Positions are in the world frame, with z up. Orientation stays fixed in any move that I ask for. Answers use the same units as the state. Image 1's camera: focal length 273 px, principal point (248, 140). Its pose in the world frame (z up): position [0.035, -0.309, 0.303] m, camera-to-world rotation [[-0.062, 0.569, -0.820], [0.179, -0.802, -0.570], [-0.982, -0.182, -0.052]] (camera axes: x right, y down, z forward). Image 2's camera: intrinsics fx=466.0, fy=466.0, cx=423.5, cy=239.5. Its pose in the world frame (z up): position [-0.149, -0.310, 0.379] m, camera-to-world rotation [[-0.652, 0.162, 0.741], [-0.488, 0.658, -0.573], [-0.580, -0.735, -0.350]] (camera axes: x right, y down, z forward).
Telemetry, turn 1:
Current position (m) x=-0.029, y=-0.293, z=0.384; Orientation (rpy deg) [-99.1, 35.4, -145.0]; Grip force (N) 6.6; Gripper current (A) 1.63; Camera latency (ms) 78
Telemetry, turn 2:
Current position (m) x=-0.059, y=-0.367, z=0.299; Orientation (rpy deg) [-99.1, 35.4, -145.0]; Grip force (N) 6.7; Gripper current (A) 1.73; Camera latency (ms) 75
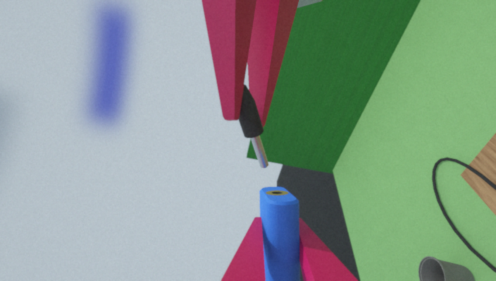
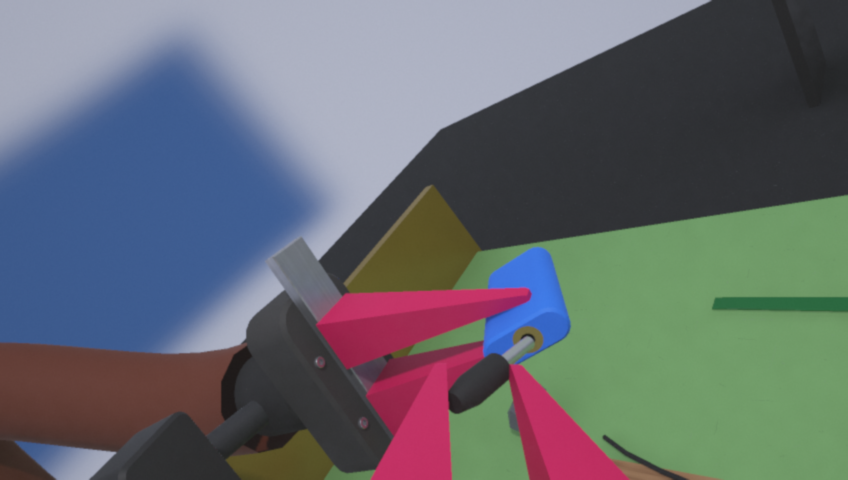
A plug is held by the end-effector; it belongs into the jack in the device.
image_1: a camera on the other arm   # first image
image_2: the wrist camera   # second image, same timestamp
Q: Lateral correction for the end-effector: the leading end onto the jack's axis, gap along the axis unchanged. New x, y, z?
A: x=-0.057, y=-0.365, z=0.294
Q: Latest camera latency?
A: 75 ms
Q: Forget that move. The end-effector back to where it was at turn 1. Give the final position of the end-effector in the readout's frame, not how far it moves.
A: x=-0.029, y=-0.293, z=0.384
